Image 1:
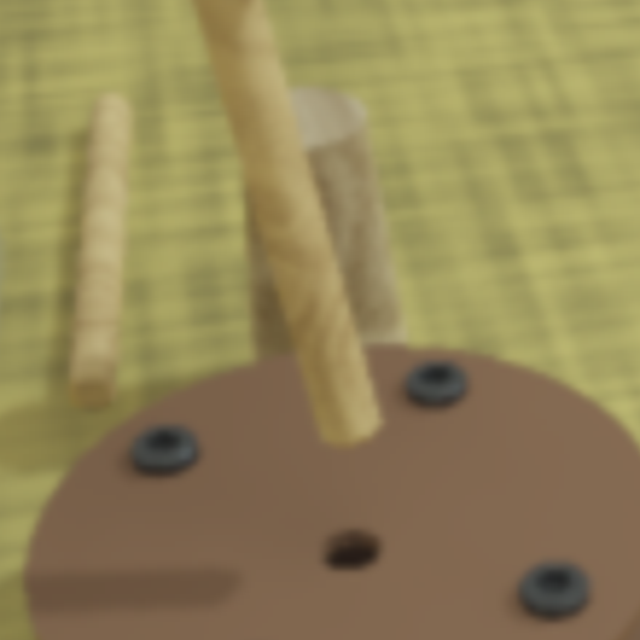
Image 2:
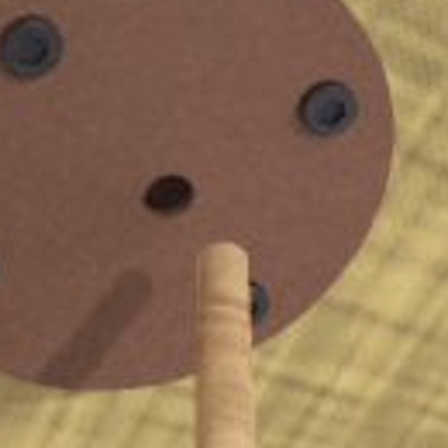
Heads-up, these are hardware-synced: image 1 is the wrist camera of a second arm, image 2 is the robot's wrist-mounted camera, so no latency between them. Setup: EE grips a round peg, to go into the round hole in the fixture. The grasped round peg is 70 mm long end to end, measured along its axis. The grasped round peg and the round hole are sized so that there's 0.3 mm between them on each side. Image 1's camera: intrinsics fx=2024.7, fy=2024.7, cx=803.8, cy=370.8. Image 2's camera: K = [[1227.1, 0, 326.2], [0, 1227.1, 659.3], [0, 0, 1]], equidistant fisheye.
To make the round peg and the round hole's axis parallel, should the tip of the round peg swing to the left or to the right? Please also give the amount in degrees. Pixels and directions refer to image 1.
8° left
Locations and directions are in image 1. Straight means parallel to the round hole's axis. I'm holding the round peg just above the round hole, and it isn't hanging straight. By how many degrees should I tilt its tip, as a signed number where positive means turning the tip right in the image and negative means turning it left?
-8°
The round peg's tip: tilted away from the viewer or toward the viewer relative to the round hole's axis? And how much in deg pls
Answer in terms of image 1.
12° toward
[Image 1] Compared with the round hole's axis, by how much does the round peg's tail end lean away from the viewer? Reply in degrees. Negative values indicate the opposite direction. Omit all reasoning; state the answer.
12
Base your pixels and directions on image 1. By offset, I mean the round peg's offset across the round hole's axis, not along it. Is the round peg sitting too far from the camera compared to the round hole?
No
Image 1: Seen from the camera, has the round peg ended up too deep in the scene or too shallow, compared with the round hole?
Too shallow
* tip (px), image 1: (352, 434)
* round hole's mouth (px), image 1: (350, 550)
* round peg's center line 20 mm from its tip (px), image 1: (293, 229)
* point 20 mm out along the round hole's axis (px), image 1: (330, 380)
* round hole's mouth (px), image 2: (168, 196)
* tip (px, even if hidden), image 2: (222, 260)
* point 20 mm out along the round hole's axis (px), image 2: (214, 290)
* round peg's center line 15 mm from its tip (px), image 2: (223, 346)
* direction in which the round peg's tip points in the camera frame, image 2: [-0.07, -0.79, 0.61]
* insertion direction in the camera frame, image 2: [-0.32, -0.75, 0.57]
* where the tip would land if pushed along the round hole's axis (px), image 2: (187, 192)
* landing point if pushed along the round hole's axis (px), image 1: (366, 560)
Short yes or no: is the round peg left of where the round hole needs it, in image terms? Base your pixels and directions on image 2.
No
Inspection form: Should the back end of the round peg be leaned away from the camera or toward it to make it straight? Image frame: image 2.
The back end should be leaned 5° away from the camera.
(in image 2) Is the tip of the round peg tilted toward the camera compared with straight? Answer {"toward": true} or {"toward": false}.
{"toward": false}
